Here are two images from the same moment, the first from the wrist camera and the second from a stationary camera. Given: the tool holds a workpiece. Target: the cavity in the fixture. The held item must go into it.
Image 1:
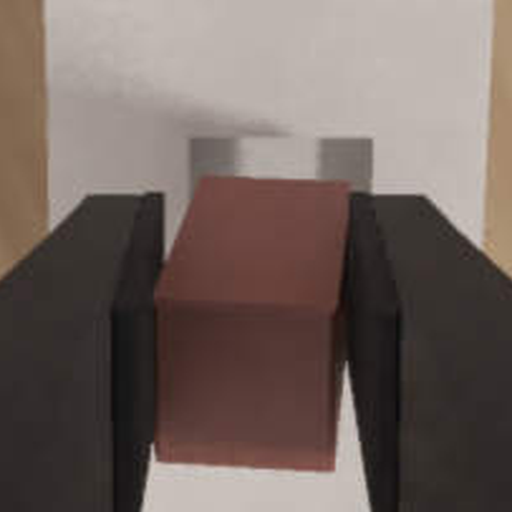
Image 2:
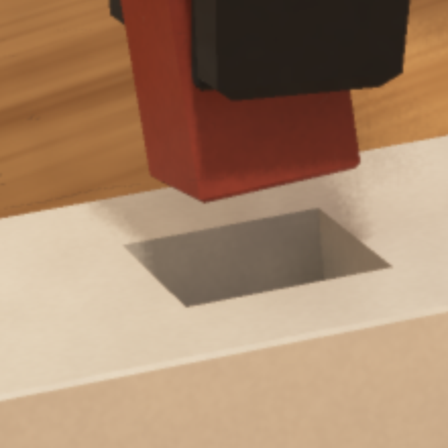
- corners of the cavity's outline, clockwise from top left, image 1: [187, 137], [373, 138], [368, 310], [187, 310]
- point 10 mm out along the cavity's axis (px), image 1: [281, 264]
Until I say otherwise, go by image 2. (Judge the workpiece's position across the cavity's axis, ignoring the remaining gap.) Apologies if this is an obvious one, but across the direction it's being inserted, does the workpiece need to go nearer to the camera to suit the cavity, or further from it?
nearer
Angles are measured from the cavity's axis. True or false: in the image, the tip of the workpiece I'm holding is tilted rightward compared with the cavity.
True
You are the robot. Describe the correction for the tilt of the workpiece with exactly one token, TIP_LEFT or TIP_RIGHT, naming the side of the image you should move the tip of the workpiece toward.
TIP_LEFT
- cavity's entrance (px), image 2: [254, 255]
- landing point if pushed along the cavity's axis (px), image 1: [274, 218]
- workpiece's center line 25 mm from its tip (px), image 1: [245, 378]
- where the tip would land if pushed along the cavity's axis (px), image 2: [260, 252]
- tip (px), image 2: [254, 174]
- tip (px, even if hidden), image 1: [276, 246]
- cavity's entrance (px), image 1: [279, 225]
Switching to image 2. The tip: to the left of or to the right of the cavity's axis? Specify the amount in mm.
right, 0.5 mm
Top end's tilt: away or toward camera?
away
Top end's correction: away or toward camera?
toward
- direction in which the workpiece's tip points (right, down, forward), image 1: [0.09, -0.25, 0.96]
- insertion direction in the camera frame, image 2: [0.10, 0.90, 0.42]
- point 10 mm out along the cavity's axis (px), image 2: [245, 147]
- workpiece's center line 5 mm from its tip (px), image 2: [245, 118]
